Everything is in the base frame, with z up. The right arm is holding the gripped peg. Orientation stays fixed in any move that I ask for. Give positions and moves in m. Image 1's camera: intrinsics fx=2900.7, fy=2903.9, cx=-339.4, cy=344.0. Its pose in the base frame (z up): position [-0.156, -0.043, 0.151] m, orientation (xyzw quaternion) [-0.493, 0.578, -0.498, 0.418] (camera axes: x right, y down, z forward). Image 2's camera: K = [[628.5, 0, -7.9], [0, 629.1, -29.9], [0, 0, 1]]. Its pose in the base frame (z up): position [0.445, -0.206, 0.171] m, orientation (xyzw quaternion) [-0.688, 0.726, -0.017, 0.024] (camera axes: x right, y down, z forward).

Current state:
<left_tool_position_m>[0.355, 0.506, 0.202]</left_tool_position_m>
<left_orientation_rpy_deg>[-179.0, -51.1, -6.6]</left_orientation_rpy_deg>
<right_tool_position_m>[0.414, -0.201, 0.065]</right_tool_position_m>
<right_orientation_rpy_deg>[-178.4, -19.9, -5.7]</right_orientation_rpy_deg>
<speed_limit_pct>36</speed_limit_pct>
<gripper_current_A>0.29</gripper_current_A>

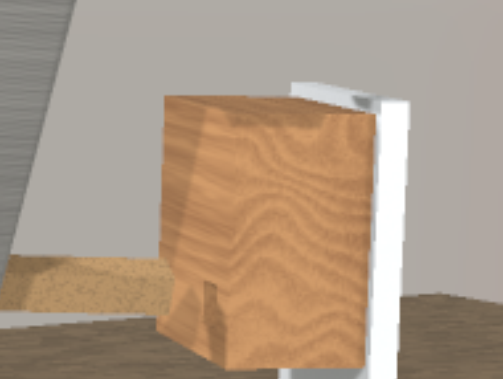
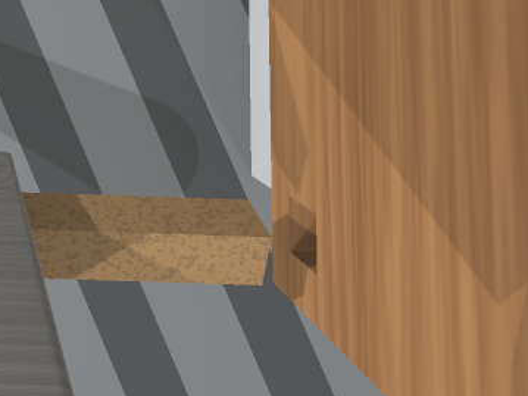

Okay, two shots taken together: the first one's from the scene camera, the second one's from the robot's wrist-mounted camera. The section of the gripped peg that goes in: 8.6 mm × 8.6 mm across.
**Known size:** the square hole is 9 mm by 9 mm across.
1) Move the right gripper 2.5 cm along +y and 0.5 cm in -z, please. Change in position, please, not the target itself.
[0.000, 0.025, -0.005]
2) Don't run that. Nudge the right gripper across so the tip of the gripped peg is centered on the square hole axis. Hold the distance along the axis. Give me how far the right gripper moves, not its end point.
[0.000, 0.000, -0.004]
